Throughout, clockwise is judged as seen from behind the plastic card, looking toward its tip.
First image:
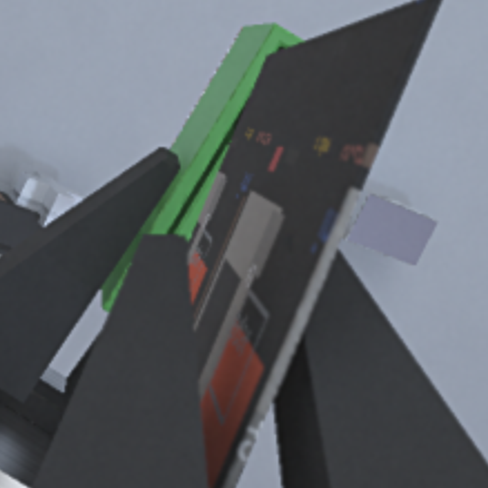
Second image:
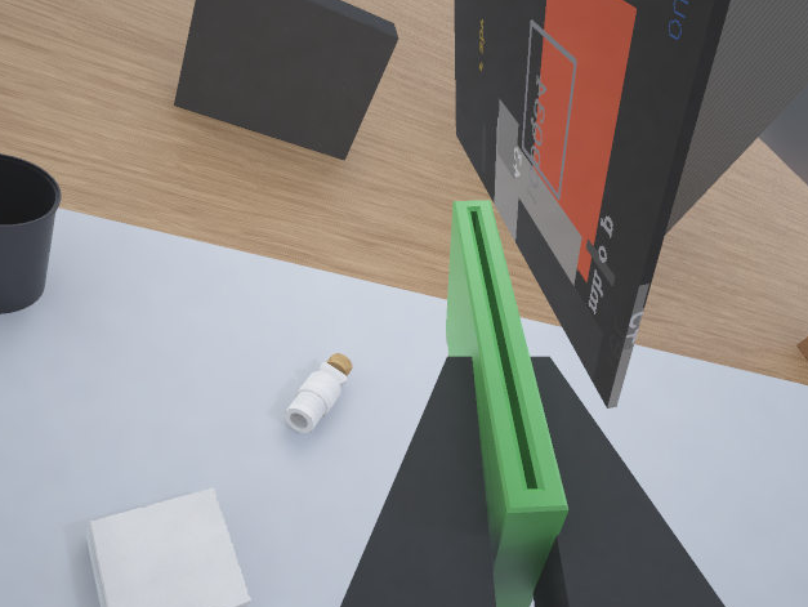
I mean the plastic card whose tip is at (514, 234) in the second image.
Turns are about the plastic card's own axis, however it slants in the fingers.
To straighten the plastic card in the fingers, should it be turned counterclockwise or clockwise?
Counterclockwise

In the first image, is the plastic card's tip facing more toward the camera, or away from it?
Away

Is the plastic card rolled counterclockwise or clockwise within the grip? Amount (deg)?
22 deg clockwise
